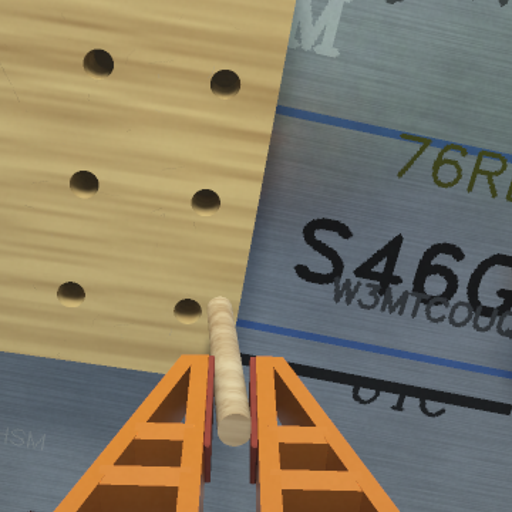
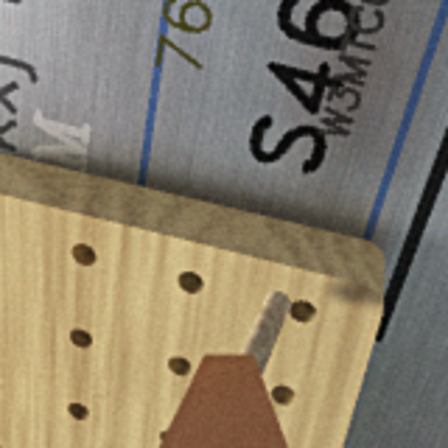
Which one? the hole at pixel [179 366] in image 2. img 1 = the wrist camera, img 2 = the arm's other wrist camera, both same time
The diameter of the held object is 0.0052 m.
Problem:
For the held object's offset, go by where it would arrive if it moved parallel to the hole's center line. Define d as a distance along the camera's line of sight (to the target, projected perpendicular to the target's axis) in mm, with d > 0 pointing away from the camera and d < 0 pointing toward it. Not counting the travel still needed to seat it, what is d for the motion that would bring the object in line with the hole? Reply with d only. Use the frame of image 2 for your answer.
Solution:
33

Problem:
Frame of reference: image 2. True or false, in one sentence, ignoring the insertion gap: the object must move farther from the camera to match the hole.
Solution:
True, it must move farther from the camera.

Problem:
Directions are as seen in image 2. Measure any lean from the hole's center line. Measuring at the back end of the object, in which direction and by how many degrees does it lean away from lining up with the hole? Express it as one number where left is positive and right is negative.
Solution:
+6°

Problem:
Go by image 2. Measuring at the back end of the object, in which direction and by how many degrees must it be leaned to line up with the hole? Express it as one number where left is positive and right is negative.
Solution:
-6°

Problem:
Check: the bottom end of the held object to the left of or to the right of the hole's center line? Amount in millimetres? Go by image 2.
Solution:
Right, 16 mm

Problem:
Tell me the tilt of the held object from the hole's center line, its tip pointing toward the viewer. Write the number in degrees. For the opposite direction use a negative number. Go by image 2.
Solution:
-2
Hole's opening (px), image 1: x=84, y=184
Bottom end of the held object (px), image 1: x=219, y=308
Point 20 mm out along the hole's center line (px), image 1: x=61, y=222
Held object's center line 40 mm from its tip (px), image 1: x=234, y=426
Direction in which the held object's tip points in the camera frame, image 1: [-0.06, -0.16, 0.99]
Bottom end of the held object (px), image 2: x=278, y=301
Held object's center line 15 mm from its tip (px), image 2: x=258, y=348
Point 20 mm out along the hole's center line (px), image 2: x=151, y=434
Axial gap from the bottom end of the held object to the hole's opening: 6 mm
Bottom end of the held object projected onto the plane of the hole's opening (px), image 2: x=283, y=283
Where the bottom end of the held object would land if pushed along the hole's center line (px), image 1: x=219, y=293

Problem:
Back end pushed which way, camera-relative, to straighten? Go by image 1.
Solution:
Away from the camera.

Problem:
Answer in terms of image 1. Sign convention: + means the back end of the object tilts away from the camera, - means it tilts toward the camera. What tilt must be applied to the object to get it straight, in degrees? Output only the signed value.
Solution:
+6
